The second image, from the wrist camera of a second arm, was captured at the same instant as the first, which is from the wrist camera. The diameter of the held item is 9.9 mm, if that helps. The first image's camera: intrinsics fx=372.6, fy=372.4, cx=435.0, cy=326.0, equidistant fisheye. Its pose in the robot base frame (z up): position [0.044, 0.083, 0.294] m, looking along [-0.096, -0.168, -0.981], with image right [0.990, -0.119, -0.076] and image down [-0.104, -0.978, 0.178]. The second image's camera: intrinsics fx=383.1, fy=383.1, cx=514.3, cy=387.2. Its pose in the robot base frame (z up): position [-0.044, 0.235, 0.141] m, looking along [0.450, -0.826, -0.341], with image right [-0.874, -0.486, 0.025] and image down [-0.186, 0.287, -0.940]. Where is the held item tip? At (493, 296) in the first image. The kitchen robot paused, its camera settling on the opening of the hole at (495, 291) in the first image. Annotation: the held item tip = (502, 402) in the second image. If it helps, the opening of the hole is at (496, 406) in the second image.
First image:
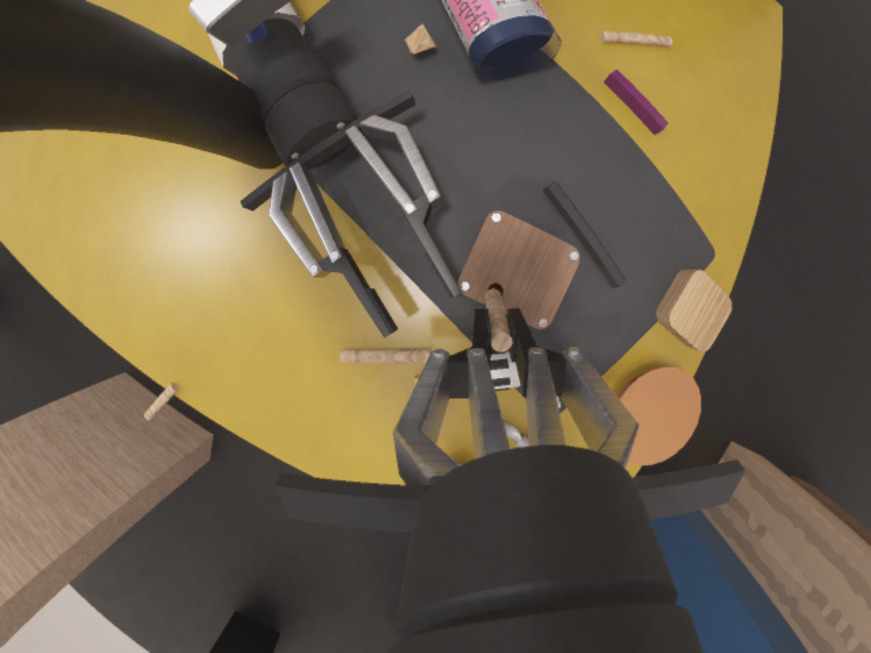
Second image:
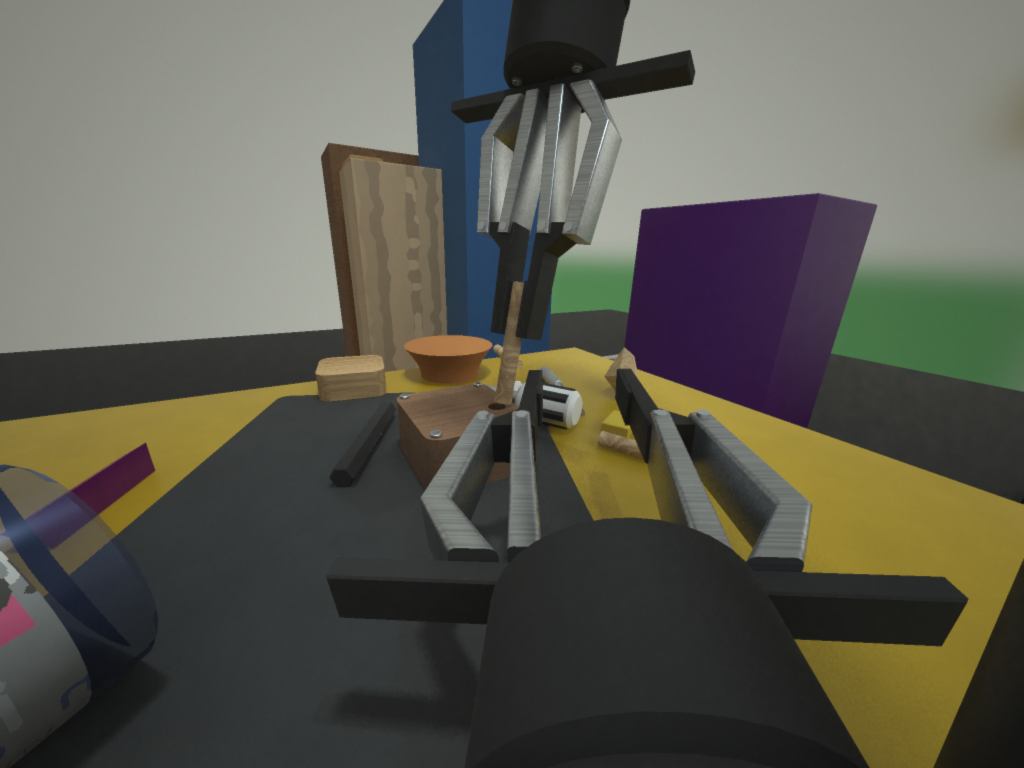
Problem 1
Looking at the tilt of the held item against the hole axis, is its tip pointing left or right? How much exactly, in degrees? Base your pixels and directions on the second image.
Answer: Left, 8.2°
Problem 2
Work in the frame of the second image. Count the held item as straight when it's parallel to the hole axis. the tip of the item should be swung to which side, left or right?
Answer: right
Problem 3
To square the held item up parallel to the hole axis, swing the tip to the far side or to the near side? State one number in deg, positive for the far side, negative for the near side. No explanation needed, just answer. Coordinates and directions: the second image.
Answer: +9.9
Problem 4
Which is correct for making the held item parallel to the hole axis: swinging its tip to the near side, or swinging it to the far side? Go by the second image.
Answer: Far side
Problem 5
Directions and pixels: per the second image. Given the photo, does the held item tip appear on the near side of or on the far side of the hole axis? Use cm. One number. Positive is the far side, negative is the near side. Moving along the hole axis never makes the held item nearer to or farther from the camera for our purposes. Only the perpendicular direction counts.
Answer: +0.2
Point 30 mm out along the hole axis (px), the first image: (500, 295)
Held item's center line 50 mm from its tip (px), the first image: (498, 327)
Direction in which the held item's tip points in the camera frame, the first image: [0.08, -0.39, 0.92]
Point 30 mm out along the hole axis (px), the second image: (497, 356)
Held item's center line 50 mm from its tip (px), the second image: (516, 315)
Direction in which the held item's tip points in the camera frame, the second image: [-0.16, 0.97, 0.17]
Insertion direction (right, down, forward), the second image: [-0.03, 0.94, 0.34]
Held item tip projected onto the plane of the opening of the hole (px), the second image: (502, 405)
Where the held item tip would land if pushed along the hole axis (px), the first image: (492, 296)
